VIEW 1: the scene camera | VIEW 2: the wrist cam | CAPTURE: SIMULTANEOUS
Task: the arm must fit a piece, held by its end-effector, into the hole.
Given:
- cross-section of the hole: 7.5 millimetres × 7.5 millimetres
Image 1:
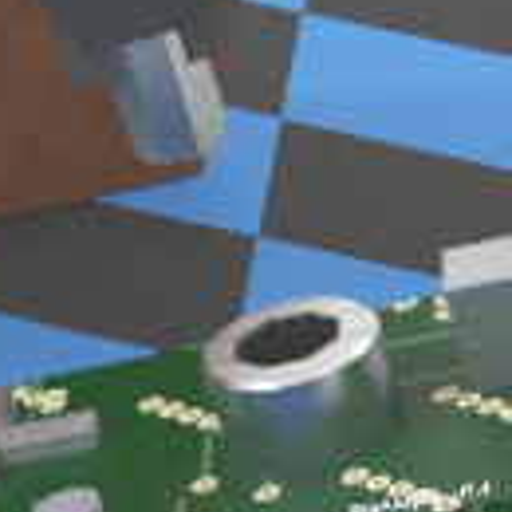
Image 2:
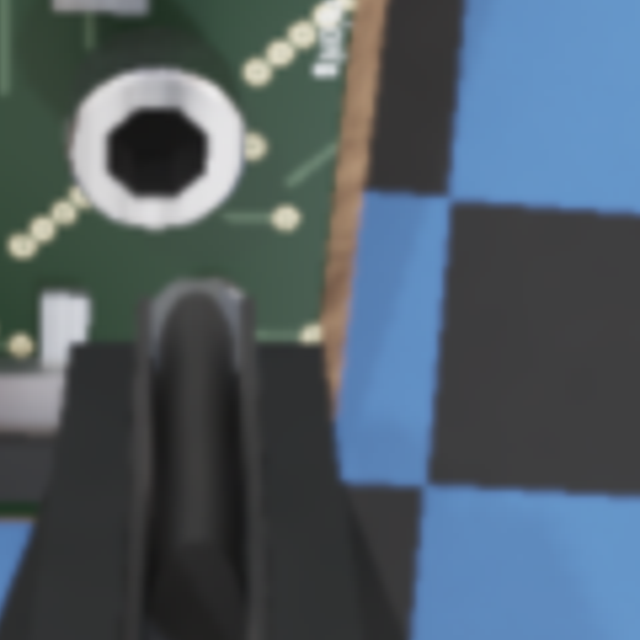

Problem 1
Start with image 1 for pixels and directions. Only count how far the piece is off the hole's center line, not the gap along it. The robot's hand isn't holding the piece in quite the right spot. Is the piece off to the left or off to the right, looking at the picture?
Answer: It's off to the left.
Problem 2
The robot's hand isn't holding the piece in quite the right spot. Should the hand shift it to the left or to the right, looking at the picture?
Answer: It should shift it to the right.
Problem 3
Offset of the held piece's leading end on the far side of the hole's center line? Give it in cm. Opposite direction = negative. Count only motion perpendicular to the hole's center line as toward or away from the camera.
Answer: -0.18
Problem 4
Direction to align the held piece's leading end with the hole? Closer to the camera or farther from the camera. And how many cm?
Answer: 0.18 cm farther
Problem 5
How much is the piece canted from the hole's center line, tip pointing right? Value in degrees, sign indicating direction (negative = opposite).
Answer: 0
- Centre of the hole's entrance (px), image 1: [287, 339]
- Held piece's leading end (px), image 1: [184, 146]
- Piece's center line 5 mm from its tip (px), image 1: [164, 84]
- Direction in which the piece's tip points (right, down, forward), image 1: [0.33, 0.91, 0.24]
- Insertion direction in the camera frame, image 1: [0.34, 0.90, 0.28]
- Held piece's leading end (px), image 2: [196, 313]
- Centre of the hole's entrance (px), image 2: [157, 153]
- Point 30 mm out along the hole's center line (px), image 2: [170, 387]
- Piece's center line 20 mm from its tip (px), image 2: [196, 500]
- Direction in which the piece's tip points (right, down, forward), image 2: [0.00, -0.53, 0.85]
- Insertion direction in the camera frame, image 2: [-0.05, -0.53, 0.85]
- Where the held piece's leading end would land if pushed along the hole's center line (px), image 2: [185, 182]
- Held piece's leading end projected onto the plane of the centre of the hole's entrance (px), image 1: [253, 360]
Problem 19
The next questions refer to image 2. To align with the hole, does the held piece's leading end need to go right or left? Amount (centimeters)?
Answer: 0.20 cm left
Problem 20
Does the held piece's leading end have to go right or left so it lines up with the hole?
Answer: Left
